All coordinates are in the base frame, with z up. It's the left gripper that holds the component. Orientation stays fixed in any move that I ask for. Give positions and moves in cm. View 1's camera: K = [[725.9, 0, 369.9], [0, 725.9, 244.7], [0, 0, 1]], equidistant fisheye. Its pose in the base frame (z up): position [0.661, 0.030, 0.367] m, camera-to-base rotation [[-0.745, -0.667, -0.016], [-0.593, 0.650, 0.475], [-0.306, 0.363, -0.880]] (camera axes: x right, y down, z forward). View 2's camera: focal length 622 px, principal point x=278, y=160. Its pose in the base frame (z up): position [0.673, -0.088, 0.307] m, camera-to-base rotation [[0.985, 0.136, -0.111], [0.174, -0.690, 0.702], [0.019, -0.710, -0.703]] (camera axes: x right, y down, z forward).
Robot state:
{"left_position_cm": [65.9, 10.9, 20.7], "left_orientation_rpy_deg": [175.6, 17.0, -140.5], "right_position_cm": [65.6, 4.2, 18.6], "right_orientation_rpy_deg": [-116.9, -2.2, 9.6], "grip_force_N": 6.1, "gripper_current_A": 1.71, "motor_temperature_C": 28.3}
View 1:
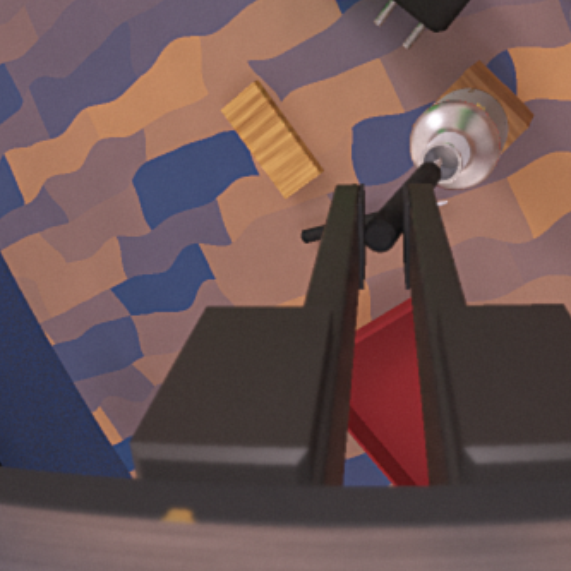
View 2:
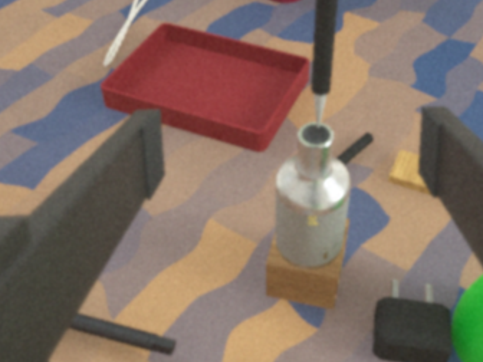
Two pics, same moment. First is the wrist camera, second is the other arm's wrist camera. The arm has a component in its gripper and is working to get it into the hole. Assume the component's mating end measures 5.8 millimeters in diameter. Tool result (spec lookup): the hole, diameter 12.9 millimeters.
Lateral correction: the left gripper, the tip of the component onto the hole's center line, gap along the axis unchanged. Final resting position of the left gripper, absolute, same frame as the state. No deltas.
[65.8, 11.2, 20.7]
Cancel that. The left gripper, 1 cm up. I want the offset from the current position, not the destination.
[0.0, 0.0, 1.0]
